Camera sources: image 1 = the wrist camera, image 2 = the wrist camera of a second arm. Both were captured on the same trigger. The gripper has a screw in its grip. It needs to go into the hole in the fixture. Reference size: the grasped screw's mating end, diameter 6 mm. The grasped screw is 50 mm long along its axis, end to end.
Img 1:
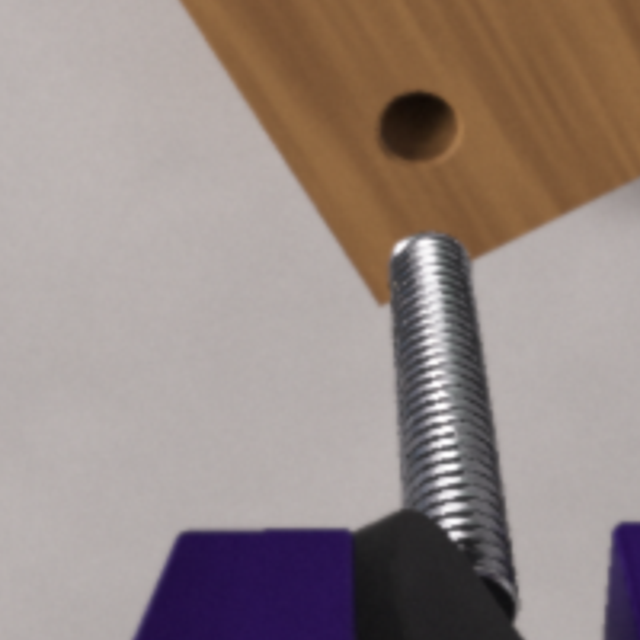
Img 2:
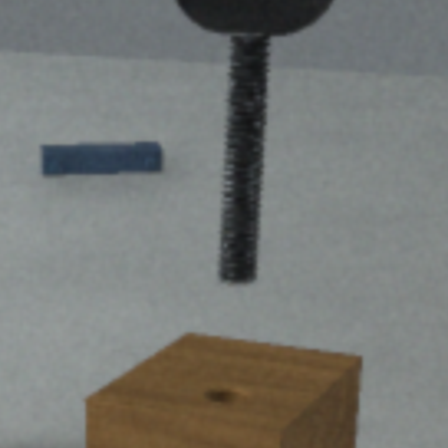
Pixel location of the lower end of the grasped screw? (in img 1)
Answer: x=429, y=264
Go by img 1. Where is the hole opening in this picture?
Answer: x=419, y=129
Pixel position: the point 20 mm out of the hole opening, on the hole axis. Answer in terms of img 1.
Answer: x=433, y=254
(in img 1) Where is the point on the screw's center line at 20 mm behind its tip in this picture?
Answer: x=447, y=444
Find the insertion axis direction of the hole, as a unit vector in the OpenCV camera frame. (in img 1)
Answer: [-0.08, -0.40, 0.91]
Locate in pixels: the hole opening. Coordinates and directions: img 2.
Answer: x=227, y=395
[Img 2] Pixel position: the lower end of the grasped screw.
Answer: x=237, y=279
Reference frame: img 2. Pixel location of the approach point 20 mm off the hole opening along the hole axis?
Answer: x=230, y=266
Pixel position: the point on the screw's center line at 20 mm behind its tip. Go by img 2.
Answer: x=244, y=138
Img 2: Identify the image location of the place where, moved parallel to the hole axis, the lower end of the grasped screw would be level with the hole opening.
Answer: x=233, y=398
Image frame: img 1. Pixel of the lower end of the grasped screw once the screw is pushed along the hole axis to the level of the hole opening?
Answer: x=416, y=149
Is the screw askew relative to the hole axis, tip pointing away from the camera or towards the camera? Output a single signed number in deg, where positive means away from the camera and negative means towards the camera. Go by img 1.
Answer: -2
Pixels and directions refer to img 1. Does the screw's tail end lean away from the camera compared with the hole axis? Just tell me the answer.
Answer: yes
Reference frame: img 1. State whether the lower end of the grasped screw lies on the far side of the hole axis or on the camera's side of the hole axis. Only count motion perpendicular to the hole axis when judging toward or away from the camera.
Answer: far side
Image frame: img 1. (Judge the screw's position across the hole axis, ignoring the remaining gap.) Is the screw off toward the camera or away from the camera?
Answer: away from the camera
